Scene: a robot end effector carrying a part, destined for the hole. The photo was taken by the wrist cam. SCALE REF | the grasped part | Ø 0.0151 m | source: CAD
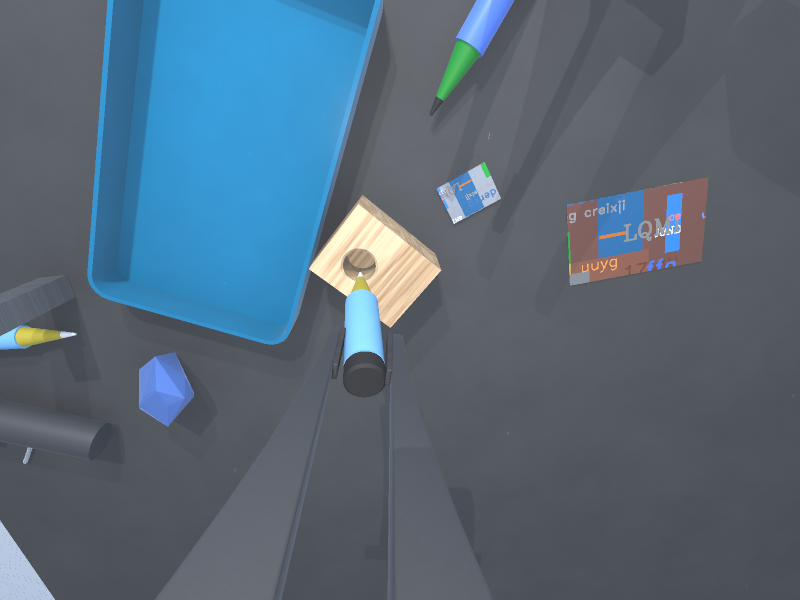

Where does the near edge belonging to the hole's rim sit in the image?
[362, 251]
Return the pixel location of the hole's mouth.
[359, 266]
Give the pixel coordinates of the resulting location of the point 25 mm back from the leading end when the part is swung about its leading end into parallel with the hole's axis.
[356, 289]
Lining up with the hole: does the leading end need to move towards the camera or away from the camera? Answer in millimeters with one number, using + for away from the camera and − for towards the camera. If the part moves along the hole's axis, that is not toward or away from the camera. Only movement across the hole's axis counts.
0.4
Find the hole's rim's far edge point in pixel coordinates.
[355, 281]
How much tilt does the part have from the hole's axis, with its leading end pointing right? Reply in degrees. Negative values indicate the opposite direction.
-6
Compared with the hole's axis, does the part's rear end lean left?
No
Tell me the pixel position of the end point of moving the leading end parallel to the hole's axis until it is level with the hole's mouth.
[361, 266]
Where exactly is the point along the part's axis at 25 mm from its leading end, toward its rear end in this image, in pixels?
[361, 295]
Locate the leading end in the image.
[360, 273]
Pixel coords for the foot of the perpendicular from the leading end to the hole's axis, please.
[357, 273]
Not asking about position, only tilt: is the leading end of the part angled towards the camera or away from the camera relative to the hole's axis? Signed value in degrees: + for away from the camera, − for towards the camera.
-6
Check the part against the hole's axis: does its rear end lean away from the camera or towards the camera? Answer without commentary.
Away
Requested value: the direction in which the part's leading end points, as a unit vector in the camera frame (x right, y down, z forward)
[-0.10, -0.48, 0.87]
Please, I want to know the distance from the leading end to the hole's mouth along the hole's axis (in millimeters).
12.0
